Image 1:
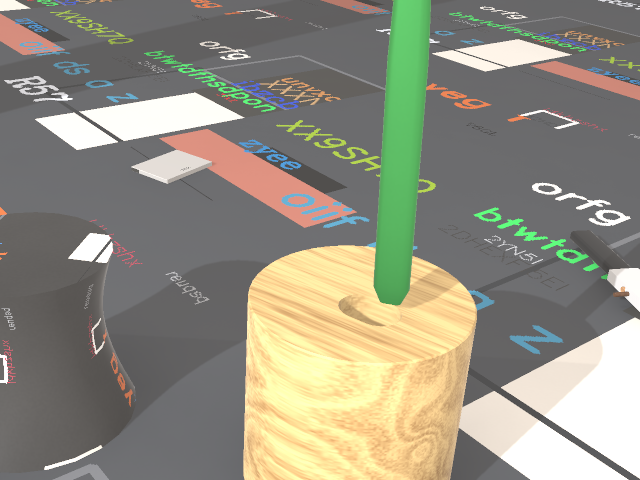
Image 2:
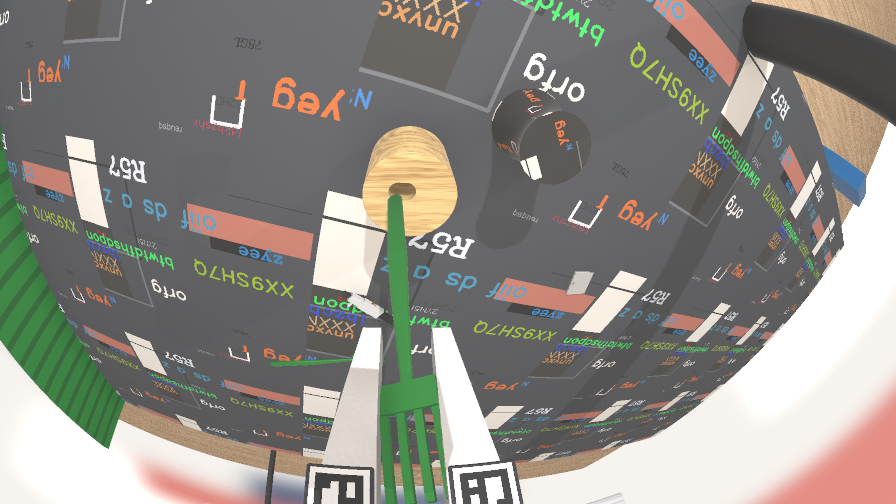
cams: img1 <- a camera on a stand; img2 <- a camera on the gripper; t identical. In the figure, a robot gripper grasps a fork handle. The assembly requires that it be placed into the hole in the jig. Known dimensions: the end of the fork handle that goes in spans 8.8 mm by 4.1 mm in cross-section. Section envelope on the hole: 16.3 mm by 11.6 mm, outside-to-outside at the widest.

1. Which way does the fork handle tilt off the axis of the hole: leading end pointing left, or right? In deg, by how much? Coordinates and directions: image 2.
Left, 2°
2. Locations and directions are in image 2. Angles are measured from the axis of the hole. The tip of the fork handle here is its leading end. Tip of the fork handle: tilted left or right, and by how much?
Left by 2°
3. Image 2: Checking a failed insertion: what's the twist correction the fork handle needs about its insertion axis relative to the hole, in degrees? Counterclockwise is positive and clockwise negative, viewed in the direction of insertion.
-19°
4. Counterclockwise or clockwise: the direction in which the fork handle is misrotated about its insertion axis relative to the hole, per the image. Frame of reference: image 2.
counterclockwise
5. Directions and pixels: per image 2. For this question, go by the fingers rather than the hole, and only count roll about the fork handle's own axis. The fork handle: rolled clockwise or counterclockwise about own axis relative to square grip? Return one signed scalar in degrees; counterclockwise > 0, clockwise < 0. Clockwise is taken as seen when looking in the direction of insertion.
19
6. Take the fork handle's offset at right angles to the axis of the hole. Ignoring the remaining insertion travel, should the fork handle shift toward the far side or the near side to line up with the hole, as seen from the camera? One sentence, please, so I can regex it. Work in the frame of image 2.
It should shift toward the near side.
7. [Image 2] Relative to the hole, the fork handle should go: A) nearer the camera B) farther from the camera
A
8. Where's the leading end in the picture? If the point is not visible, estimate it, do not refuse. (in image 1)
(390, 301)
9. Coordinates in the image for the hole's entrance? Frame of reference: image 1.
(370, 309)
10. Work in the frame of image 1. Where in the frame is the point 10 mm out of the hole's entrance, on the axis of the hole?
(373, 274)
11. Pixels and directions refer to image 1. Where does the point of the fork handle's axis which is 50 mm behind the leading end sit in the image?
(405, 100)
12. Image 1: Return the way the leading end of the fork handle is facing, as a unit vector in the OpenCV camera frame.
[-0.03, 0.91, 0.42]
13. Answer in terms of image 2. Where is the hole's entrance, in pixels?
(402, 191)
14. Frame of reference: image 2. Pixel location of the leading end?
(394, 196)
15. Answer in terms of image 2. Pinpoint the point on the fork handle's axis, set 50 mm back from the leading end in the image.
(396, 248)
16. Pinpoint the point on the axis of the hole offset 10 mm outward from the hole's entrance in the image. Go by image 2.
(402, 199)
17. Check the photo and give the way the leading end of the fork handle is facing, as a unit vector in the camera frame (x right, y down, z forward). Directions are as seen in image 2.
[-0.16, -0.61, 0.78]
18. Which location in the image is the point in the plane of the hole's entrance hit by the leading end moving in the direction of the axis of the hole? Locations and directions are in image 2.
(394, 193)
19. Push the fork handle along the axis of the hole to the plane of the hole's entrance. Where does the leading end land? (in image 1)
(389, 313)
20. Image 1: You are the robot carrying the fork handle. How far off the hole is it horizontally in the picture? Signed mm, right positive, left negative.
+5 mm
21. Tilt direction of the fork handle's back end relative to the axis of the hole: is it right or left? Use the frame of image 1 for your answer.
Left
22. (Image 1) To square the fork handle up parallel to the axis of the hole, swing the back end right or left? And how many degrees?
Right, 2°
